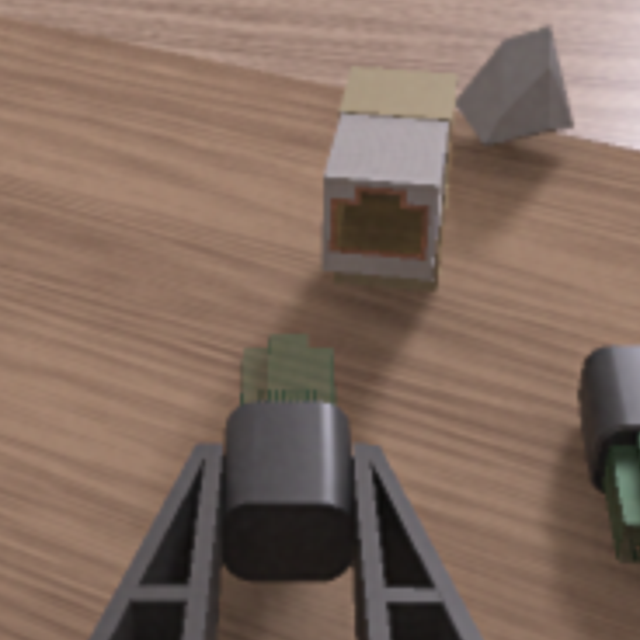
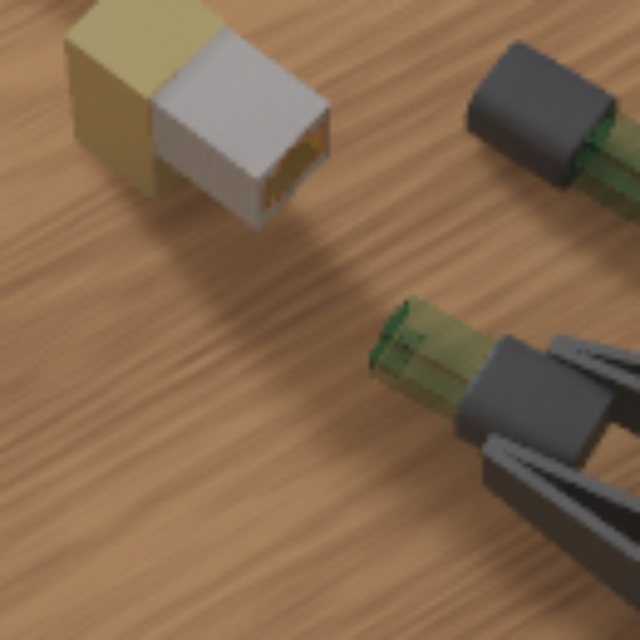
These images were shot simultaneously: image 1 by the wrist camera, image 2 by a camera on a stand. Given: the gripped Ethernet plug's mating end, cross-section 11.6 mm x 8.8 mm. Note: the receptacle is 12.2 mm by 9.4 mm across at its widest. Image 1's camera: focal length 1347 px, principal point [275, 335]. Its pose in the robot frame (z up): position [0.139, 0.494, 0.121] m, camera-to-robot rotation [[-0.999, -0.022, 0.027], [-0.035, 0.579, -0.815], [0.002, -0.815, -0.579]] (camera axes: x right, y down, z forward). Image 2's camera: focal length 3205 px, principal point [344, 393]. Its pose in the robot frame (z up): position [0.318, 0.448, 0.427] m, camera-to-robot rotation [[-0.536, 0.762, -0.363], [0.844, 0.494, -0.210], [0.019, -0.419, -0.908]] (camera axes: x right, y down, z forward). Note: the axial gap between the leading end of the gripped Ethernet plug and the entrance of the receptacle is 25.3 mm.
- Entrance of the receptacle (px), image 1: [378, 229]
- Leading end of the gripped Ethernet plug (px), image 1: [288, 367]
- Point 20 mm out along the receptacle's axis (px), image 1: [362, 307]
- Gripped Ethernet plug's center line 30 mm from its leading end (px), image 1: [287, 524]
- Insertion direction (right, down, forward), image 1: [0.16, -0.57, 0.80]
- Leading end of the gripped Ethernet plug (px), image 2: [388, 334]
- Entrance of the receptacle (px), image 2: [294, 168]
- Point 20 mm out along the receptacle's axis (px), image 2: [401, 248]
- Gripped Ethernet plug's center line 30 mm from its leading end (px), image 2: [571, 434]
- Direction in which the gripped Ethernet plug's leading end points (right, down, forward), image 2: [-0.86, -0.47, 0.21]
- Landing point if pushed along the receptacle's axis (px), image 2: [253, 232]
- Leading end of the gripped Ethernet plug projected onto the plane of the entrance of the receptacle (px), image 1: [315, 264]
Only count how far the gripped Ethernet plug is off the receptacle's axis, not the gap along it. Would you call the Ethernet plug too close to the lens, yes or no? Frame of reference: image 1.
No
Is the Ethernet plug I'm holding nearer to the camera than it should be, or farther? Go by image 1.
It's farther than it should be.
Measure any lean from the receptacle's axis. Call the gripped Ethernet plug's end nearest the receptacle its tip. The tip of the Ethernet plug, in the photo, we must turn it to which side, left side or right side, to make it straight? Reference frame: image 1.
right
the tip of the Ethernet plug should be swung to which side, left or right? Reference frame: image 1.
right
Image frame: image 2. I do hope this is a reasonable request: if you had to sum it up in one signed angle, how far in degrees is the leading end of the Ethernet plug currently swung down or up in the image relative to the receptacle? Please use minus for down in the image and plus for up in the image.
-8°
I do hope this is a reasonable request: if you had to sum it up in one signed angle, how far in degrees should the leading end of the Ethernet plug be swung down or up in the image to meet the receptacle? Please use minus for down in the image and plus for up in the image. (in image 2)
+8°
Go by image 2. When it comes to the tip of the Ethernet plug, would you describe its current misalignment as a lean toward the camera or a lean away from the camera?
Toward
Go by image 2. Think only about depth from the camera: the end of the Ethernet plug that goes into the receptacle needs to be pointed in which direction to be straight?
Away from the camera
